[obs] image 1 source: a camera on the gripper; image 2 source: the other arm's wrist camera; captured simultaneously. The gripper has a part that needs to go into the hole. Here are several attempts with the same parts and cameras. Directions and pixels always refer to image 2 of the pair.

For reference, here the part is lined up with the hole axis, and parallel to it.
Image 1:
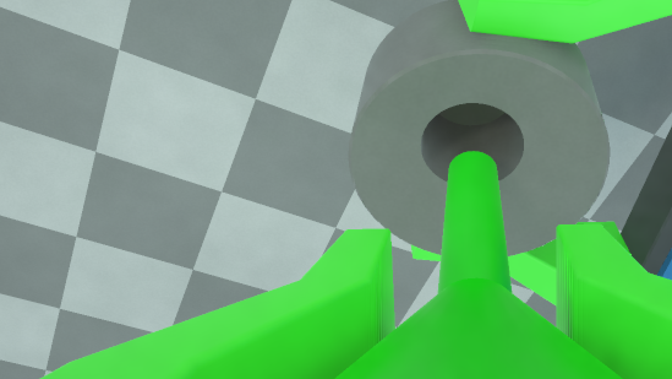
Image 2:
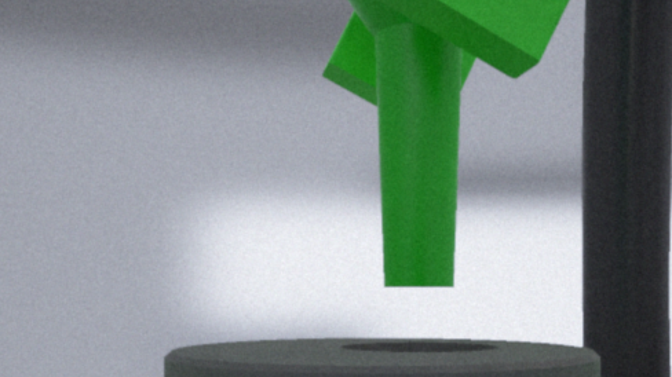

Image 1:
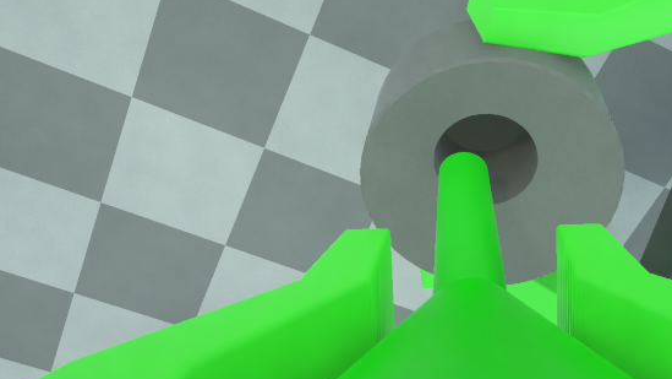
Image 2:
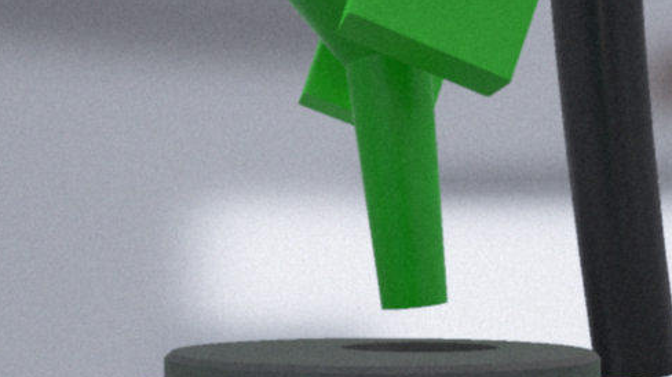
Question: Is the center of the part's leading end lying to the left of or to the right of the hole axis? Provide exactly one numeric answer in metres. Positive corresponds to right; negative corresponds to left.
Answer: -0.0005
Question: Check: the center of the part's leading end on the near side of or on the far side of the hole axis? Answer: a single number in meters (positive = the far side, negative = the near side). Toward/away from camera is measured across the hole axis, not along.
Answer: 0.0042
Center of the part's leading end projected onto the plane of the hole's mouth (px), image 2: (414, 344)
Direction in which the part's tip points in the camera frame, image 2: [0.11, 0.99, 0.04]

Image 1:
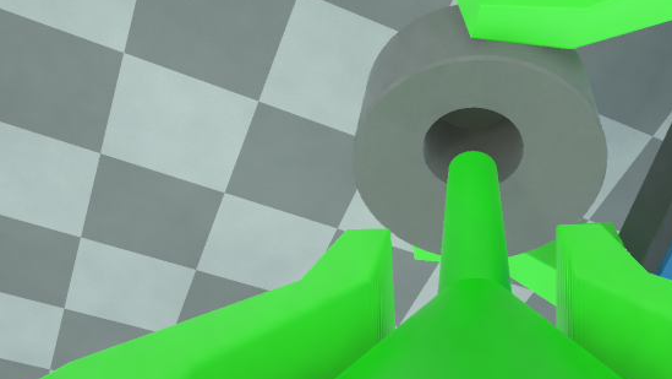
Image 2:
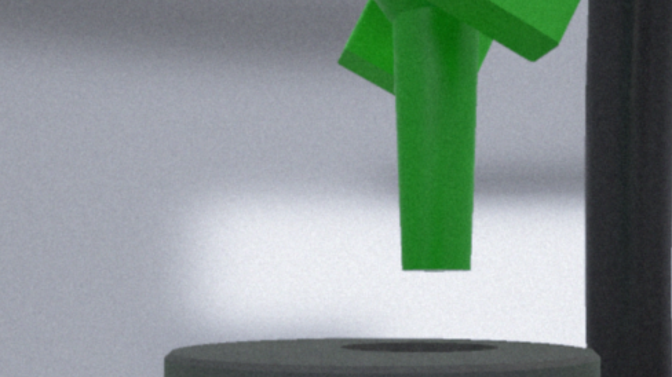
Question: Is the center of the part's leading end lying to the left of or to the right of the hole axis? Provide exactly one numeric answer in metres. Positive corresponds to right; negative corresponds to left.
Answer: 0.0022
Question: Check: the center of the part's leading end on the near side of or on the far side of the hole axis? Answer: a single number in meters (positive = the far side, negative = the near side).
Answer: 0.0008
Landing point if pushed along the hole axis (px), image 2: (436, 346)
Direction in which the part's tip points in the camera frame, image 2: [0.00, 1.00, -0.02]

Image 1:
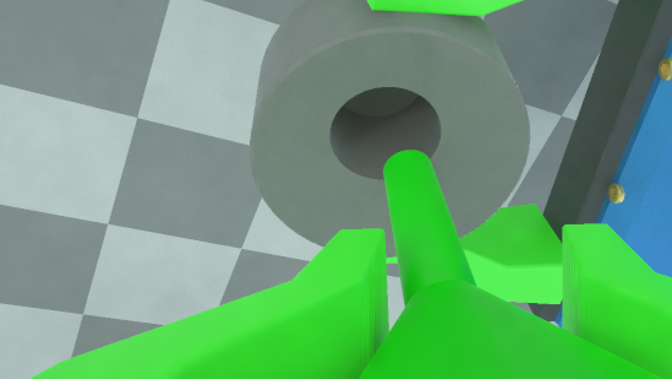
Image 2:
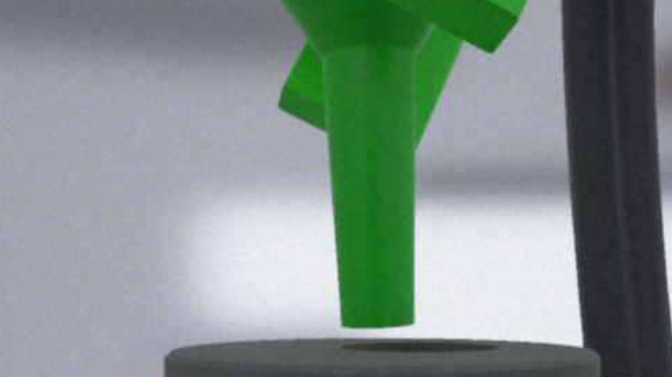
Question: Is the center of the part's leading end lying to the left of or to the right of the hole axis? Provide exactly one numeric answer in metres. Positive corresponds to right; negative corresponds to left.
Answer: -0.0051
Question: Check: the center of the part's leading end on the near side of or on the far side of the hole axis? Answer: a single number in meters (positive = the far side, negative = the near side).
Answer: -0.0046
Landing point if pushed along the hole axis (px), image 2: (377, 349)
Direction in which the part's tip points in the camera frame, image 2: [0.03, 1.00, 0.04]
